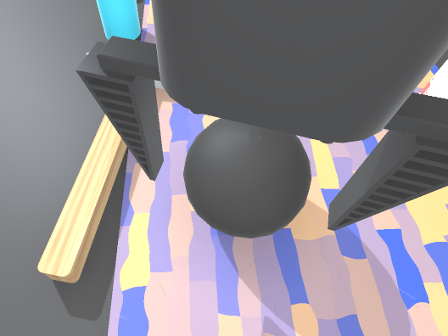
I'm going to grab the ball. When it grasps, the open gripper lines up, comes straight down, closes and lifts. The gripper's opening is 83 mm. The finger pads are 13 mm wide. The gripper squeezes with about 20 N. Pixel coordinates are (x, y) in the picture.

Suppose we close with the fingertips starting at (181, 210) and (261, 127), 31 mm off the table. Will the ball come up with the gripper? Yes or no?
Yes
